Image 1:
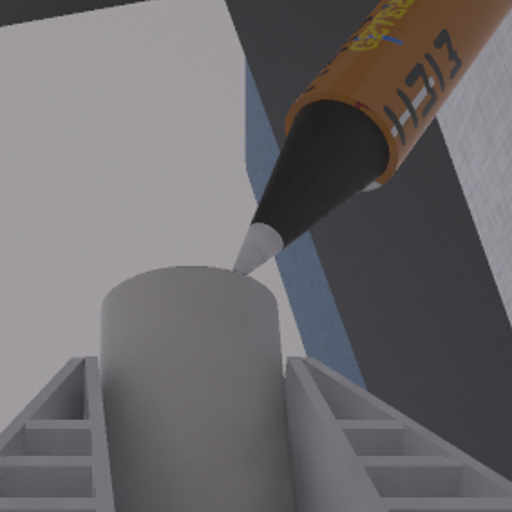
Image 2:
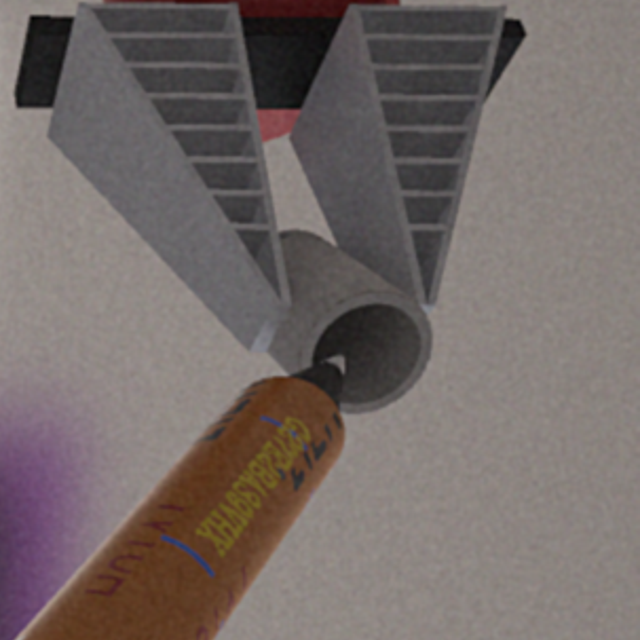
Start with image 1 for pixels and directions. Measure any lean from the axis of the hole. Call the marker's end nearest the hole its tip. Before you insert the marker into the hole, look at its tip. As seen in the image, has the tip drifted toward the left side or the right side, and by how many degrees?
The left side, 32 degrees
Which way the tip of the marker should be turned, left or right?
It should be turned to the right.
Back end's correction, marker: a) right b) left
b
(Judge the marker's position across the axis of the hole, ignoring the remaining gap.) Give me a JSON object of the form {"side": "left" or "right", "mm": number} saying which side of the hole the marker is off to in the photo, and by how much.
{"side": "right", "mm": 7}
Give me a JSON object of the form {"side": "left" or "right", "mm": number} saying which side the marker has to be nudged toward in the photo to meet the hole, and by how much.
{"side": "left", "mm": 7}
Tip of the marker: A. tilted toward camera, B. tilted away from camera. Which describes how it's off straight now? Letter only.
A
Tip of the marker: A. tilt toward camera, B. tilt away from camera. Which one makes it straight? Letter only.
B
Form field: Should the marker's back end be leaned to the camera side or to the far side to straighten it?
The back end should be leaned 13° to the camera side.
